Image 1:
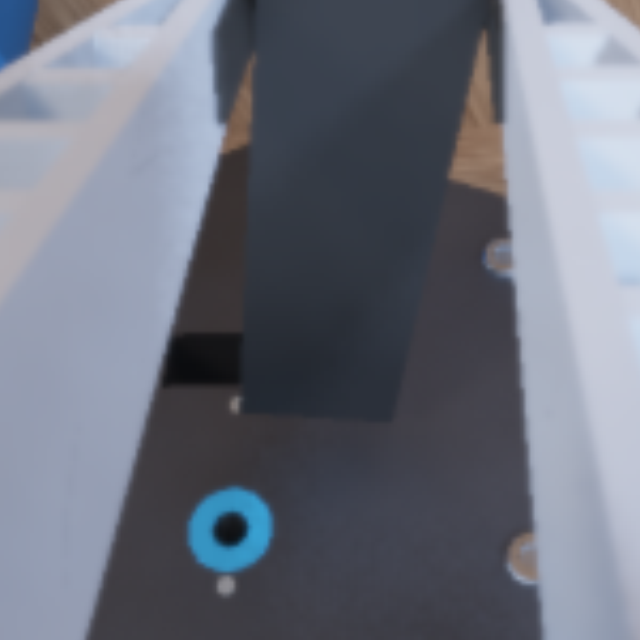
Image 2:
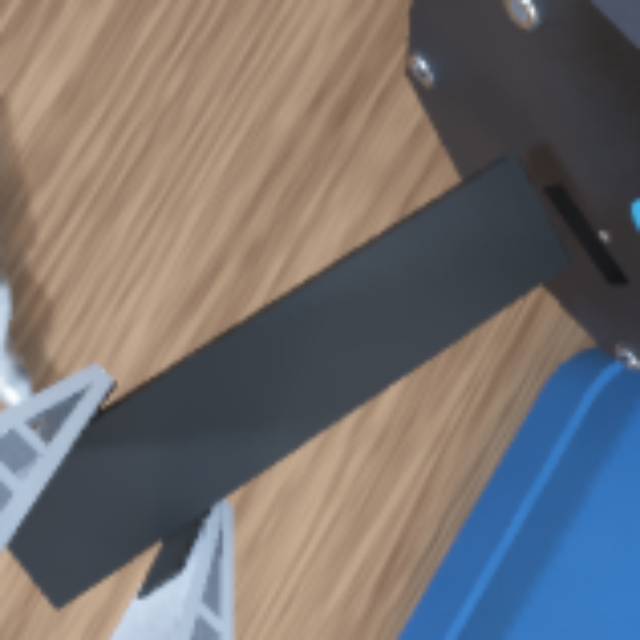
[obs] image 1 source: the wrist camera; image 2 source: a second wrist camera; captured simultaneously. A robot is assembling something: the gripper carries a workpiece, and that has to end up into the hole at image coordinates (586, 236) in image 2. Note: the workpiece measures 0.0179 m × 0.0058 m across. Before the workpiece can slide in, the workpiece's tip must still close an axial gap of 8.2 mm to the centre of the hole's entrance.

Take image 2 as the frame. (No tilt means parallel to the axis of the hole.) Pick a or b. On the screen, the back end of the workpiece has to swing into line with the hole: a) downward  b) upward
a

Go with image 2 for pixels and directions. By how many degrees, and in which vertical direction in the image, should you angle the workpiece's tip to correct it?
7° up
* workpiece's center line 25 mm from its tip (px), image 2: (397, 300)
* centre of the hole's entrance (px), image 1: (241, 358)

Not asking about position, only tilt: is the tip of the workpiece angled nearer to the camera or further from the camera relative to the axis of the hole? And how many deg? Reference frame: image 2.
further, 2°
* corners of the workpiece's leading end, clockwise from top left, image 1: (244, 368), (393, 379), (392, 424), (239, 413)
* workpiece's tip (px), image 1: (317, 395)
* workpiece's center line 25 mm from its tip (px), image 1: (332, 286)
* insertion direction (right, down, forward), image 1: [0.03, 0.67, 0.74]
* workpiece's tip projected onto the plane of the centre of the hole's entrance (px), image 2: (576, 175)
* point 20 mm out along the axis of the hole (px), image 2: (495, 316)
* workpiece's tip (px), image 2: (536, 210)

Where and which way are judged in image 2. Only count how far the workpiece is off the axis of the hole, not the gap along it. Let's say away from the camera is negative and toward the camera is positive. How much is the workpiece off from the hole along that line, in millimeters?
+12.0 mm

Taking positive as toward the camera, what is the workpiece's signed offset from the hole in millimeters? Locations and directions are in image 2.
+12.0 mm
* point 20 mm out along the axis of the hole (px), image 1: (221, 274)
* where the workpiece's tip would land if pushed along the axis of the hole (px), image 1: (322, 426)

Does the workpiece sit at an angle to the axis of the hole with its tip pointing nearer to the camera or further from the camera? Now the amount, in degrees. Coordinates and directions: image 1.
further, 2°

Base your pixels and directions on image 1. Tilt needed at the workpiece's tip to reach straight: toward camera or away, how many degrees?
Toward, 2°
